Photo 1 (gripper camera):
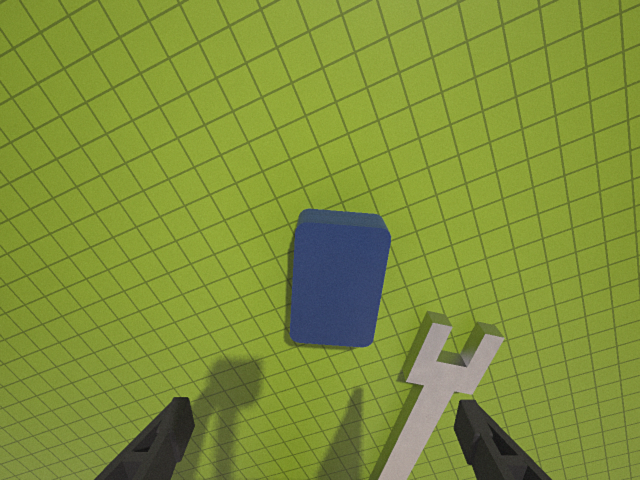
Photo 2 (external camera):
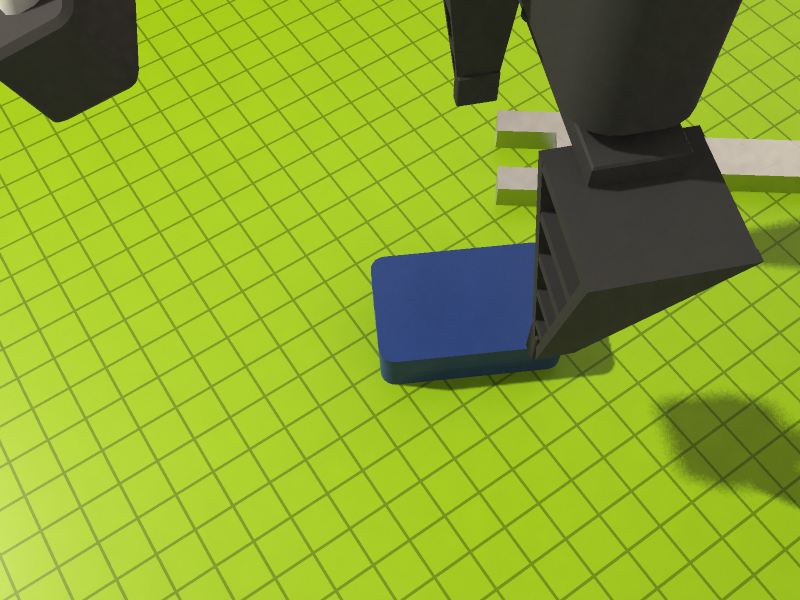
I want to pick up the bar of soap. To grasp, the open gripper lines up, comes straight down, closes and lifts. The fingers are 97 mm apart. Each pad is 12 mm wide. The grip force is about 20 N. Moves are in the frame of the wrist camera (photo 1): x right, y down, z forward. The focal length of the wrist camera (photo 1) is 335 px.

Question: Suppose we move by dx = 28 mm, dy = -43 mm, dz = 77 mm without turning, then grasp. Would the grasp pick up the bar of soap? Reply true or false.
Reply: true

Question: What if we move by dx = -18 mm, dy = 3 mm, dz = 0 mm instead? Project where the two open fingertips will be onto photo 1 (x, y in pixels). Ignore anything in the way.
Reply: [144, 420] and [407, 422]

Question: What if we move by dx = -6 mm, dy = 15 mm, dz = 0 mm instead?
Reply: [177, 451] and [440, 454]
